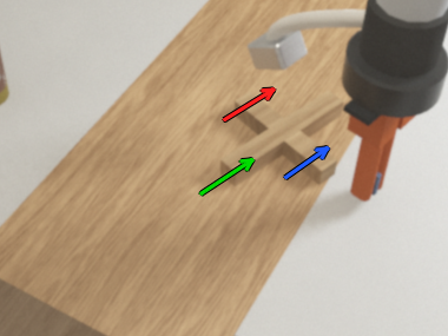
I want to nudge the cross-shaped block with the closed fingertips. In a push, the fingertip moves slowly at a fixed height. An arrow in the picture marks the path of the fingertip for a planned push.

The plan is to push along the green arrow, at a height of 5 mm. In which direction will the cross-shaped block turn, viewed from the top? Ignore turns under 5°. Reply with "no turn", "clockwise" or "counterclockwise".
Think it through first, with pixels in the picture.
The push goes from (201, 193) to (251, 160).
In the picture, it goes mostly right.
The center of mass is at (283, 136).
The push's line passes through the center of mass.
Pushing right, through the center of mass, slides it with almost no turn.
Answer: no turn
